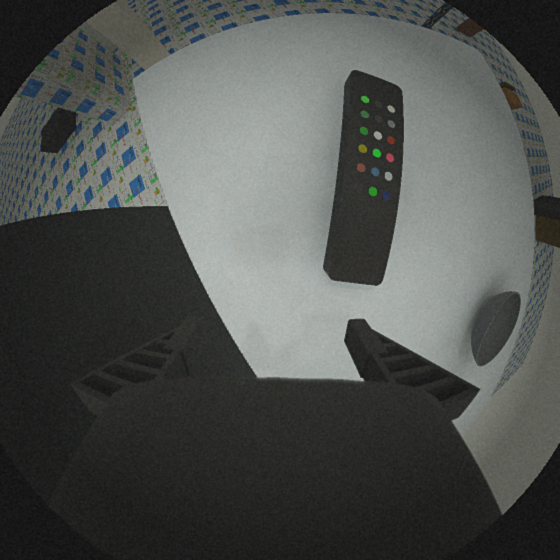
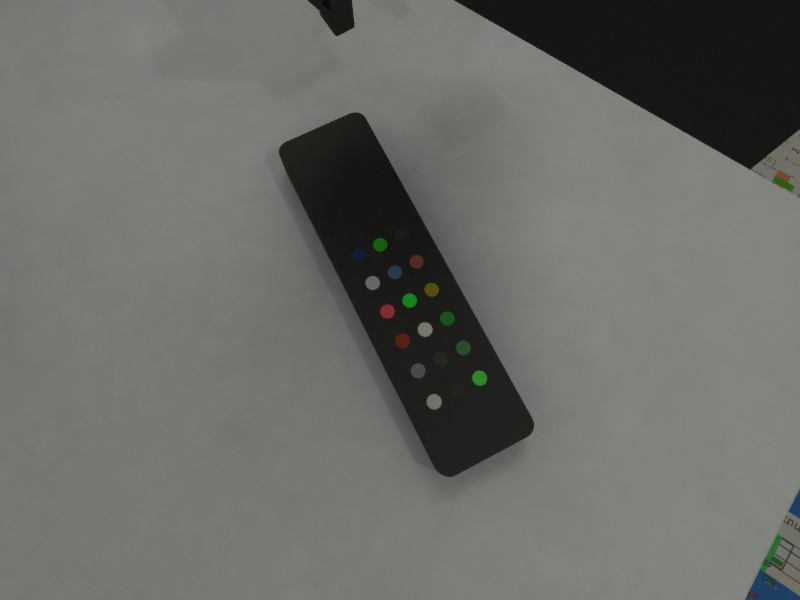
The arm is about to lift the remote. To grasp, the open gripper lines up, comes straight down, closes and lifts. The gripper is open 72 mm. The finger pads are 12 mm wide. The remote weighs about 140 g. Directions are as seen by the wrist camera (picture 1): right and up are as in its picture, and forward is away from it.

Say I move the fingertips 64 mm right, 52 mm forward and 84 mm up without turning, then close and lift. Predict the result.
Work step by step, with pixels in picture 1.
Open fingertips: (312, 205) and (391, 213)
Their height above the table: 3 mm
Way in: clear.
The fingers overlap it by 17 mm from their tips.
Width at the pads: 51 mm
Once gripped, the pads press on it about 10° from head-on.
Weight: about 140 g
Center of mass: (370, 169), 34 mm horizontally from the middle of where it's gripped
The pads can hold that.
Answer: It's held firmly, and lifts cleanly.

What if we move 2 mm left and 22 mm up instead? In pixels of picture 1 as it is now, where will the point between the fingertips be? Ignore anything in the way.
(272, 288)

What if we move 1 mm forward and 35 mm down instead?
(276, 390)

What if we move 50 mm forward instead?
(277, 314)

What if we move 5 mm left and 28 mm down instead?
(266, 381)
